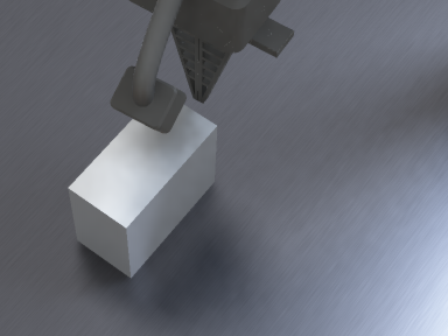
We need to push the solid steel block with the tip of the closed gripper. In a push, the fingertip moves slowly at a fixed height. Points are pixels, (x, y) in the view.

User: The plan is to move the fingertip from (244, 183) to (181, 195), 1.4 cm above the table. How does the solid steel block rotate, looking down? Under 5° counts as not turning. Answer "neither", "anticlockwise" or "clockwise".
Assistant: anticlockwise
